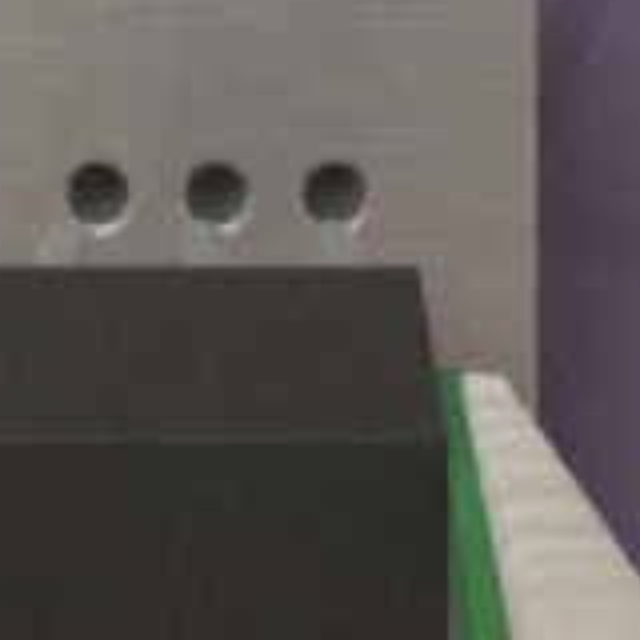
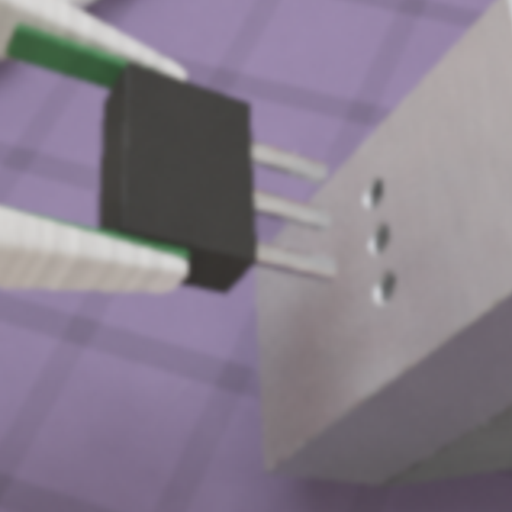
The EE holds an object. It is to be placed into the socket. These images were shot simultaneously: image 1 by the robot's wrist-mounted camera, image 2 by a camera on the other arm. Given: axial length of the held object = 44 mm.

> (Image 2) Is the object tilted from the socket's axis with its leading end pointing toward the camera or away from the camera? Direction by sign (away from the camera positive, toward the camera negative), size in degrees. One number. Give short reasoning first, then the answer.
If it were straight, the object would be seen about 64° from end-on
It's seen about 64° from end-on
Its back end leans 64 - 64 = 0°
Answer: 0
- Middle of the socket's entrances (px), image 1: [215, 197]
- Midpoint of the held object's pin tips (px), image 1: [201, 245]
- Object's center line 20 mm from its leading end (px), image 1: [179, 352]
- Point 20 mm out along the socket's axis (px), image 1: [198, 284]
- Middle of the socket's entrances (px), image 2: [379, 238]
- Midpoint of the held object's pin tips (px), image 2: [326, 221]
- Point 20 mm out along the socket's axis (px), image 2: [295, 215]
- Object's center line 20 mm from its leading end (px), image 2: [235, 195]
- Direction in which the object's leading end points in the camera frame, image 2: [0.78, 0.18, 0.59]
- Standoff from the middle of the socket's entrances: 13.3 mm
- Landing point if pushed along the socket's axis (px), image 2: [380, 236]
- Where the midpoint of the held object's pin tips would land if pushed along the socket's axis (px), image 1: [212, 191]
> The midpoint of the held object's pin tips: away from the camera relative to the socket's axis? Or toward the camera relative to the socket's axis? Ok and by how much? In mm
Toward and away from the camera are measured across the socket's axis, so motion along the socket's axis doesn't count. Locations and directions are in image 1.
Toward, 0.5 mm
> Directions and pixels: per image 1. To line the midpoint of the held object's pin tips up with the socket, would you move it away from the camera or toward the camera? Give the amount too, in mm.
Away, 0.5 mm
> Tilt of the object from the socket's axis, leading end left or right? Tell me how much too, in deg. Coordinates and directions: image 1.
0°
